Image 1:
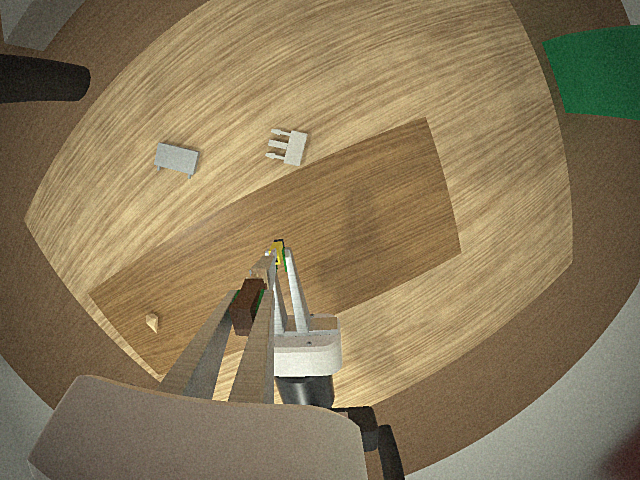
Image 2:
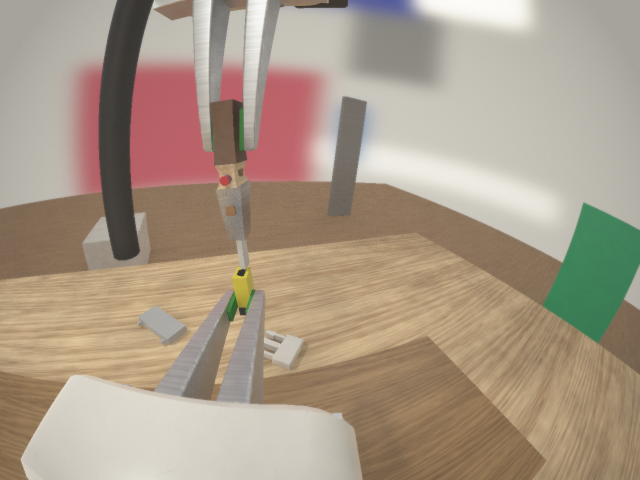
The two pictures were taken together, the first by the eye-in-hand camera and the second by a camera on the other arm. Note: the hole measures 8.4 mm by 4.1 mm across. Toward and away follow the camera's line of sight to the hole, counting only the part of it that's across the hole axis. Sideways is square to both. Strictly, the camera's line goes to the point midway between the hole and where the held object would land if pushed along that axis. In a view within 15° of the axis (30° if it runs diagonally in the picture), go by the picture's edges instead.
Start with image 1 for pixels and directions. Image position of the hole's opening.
(274, 257)
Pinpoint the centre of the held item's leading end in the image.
(274, 252)
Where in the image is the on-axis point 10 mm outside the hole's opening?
(271, 263)
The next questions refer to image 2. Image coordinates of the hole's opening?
(241, 272)
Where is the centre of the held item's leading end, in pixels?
(244, 266)
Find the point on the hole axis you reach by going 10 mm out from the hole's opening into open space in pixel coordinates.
(238, 255)
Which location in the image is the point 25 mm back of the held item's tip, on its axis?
(238, 221)
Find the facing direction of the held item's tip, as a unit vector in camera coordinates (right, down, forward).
[0.02, 0.92, 0.39]
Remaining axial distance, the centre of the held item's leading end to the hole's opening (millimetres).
1.2 mm
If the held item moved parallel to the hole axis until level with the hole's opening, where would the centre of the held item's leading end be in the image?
(245, 268)
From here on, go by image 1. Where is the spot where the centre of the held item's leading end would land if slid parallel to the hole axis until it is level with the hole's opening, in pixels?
(274, 252)
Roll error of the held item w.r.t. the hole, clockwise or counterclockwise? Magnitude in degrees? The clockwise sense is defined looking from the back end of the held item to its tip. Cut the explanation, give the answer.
4° clockwise
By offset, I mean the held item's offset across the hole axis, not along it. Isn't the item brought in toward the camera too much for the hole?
Yes
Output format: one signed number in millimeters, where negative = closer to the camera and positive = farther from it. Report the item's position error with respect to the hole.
-4.5
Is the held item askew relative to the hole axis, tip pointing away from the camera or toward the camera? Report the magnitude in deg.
0°
